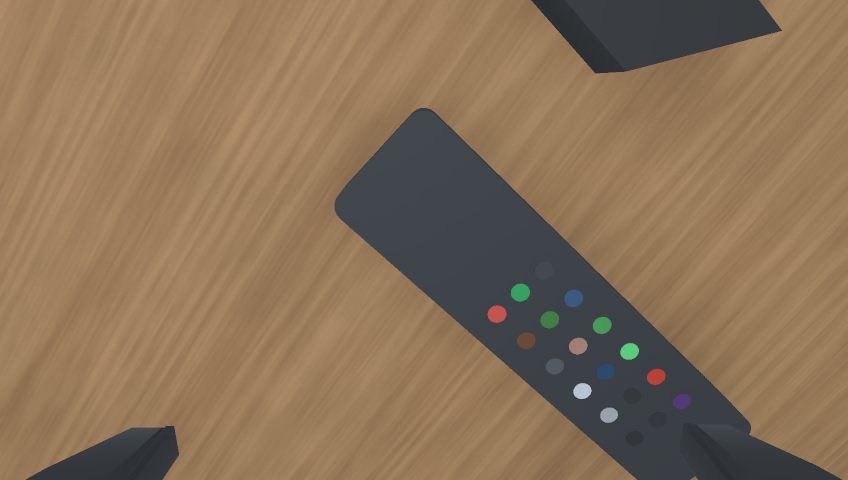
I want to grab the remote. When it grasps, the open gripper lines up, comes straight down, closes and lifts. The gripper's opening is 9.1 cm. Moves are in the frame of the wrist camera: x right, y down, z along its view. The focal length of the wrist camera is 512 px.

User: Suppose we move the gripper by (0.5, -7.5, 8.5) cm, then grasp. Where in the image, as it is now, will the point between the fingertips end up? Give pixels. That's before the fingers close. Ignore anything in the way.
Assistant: (440, 128)

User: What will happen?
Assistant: A finger catches its edge, and pushes it aside.
